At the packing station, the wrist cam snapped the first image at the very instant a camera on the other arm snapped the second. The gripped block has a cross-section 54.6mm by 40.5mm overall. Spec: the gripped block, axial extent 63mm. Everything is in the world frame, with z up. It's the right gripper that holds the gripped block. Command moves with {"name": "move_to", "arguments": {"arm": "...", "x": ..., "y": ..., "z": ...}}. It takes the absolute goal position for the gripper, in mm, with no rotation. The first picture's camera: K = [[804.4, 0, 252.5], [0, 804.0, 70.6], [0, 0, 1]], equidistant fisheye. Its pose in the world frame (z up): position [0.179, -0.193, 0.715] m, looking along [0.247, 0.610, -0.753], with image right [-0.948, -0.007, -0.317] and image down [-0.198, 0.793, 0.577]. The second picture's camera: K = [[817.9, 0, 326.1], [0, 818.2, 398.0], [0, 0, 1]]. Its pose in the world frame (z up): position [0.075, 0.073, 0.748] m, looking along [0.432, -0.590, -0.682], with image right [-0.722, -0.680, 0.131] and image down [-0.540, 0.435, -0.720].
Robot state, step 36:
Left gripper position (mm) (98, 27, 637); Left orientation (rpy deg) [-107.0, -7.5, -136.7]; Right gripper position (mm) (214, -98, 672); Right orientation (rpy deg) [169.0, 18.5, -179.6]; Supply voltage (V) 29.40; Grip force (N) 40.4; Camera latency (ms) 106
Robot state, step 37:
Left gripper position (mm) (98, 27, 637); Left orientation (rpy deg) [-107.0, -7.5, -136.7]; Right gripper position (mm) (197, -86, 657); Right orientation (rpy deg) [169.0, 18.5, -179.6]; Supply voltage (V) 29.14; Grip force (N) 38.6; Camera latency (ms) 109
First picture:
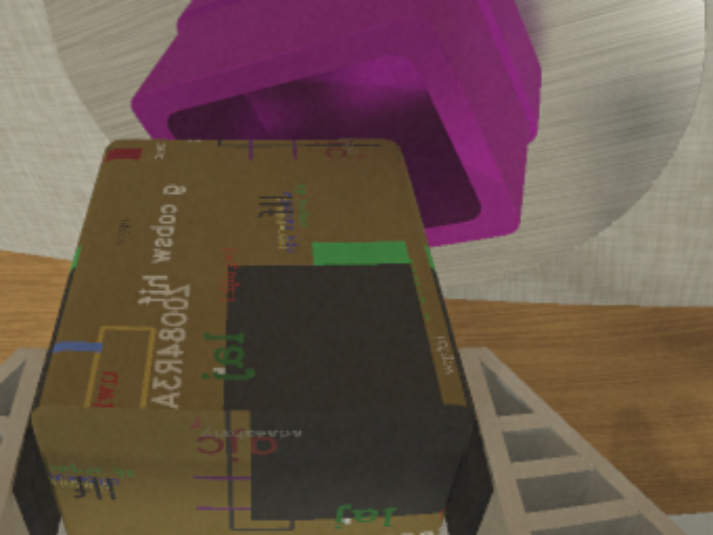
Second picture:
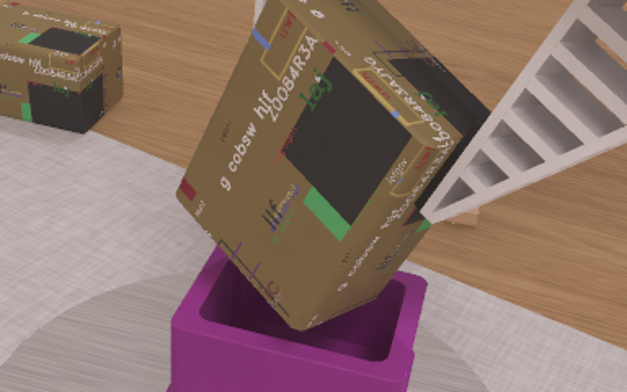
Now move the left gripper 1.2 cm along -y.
{"name": "move_to", "arguments": {"arm": "left", "x": 98, "y": 15, "z": 637}}
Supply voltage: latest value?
29.14 V
